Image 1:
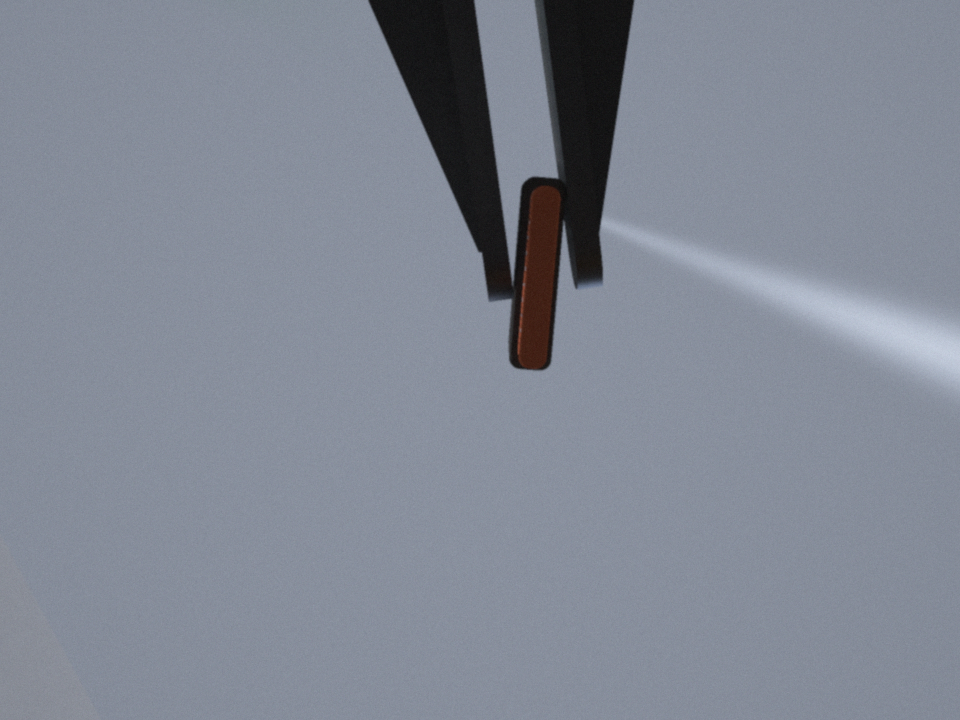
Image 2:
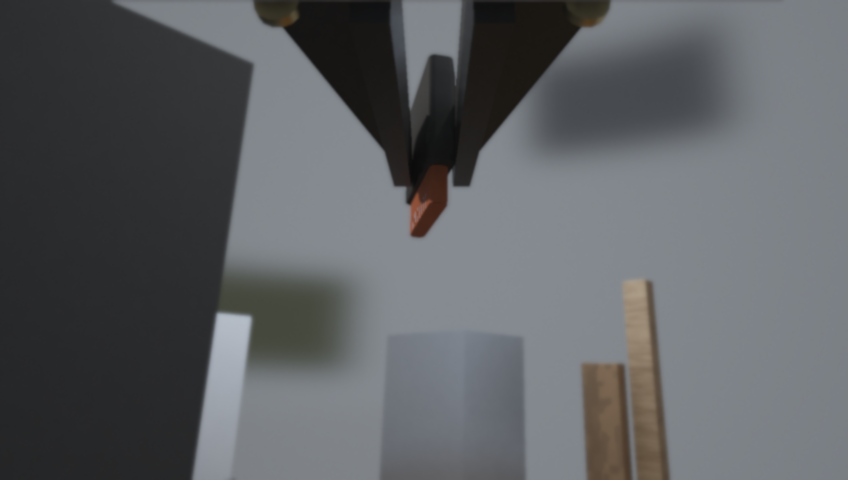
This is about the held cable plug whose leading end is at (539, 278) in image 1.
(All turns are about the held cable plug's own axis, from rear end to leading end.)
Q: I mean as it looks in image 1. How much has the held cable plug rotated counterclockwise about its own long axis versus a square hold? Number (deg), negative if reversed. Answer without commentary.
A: -12
